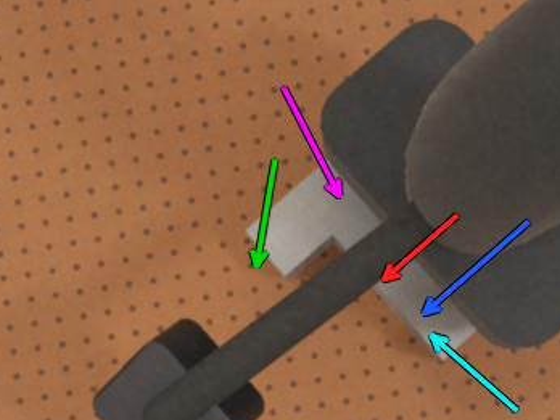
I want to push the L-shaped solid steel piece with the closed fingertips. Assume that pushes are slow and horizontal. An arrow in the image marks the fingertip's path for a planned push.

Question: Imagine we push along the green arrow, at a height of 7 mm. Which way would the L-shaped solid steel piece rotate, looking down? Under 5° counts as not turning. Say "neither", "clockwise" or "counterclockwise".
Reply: counterclockwise
